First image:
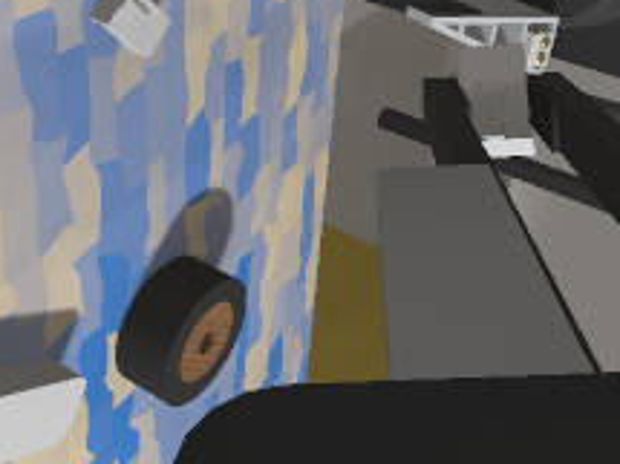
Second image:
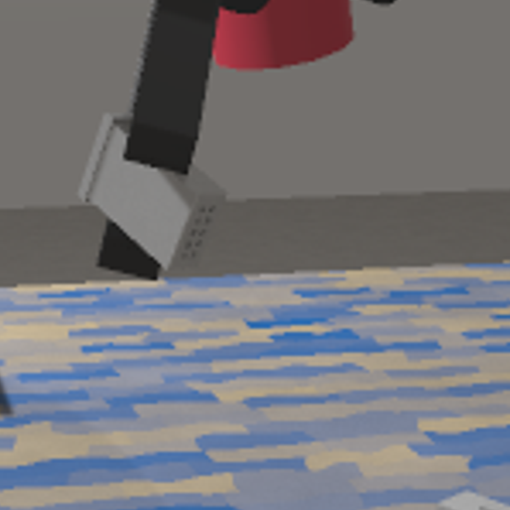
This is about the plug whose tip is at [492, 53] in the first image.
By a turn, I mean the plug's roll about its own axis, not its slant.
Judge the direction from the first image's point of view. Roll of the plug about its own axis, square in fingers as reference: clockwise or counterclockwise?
counterclockwise
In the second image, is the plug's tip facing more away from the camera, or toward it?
toward
